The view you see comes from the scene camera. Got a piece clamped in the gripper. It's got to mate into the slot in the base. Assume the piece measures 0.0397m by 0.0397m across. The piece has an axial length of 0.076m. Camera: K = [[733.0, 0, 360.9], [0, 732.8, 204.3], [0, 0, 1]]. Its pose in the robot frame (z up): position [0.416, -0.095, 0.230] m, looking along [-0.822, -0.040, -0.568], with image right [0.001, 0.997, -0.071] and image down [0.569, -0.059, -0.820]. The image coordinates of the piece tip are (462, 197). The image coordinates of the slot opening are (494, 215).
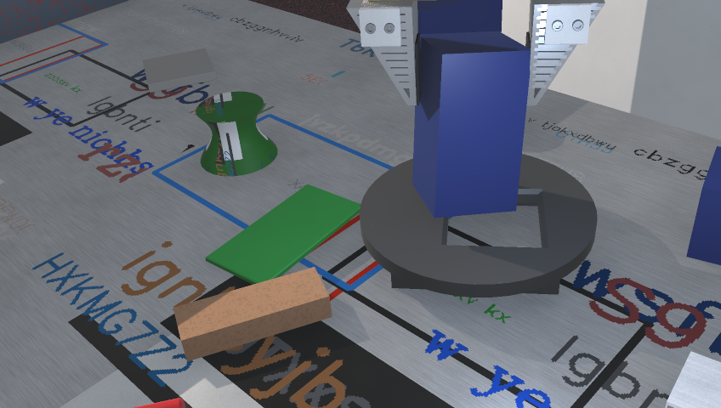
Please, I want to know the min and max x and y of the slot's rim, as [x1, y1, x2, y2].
[445, 189, 543, 245]
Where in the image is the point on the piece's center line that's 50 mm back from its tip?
(468, 97)
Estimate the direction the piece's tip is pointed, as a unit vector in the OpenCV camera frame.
[0.00, 0.91, 0.42]
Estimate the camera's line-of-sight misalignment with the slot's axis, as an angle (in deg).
54°
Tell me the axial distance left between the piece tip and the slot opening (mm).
5.2 mm
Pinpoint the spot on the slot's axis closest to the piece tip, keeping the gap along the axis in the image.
(494, 206)
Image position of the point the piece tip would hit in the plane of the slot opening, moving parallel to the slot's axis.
(462, 205)
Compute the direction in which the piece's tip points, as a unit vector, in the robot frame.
[0.17, -0.07, -0.98]
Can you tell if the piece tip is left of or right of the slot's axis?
Left
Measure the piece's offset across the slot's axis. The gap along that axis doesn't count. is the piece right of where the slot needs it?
no
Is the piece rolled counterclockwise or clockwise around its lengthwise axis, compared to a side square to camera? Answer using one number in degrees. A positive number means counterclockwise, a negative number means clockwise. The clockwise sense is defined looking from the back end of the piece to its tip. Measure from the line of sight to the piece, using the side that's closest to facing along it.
20
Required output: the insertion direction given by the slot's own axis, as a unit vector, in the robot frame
[0.00, 0.00, -1.00]
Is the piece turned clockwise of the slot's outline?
No.
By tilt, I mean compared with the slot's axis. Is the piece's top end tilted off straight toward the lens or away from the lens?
Away from the lens, 10 degrees.
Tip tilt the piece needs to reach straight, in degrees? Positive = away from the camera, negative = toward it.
+10°
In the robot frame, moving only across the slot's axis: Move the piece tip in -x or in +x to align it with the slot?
+x
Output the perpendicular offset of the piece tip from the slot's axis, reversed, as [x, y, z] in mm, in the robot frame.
[9.6, 14.2, 0.0]
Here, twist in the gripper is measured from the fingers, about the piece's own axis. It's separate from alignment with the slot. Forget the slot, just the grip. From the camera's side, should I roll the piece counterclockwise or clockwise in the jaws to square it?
clockwise
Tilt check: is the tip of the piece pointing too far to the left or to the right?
left
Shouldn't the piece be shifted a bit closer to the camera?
Yes
